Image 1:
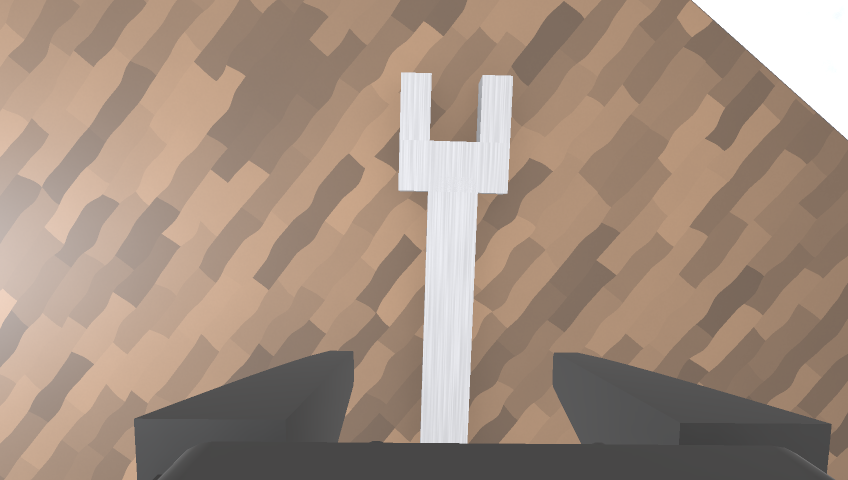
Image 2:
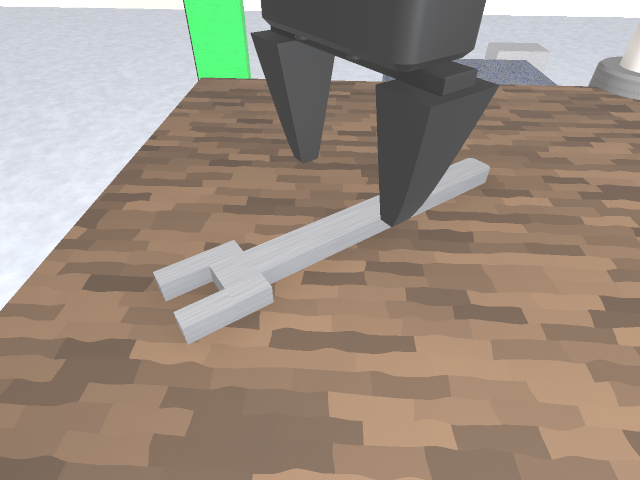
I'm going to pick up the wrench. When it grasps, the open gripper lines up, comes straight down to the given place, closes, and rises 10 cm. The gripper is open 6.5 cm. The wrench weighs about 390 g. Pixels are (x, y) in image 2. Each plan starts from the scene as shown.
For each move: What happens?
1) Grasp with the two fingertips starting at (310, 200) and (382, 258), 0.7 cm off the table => It's held firmly, and lifts cleanly.
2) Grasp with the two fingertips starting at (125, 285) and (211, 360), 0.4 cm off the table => It swings in the fingers, since they grip too far from its center of mass.
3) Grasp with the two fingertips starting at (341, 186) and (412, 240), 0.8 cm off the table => It's held firmly, and lifts cleanly.
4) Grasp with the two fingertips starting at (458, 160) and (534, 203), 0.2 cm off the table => It swings in the fingers, since they grip too far from its center of mass.
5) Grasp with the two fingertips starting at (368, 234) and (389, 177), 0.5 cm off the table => A finger hits the wrench on the way in.
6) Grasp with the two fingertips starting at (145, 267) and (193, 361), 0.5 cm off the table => It swings in the fingers, since they grip too far from its center of mass.
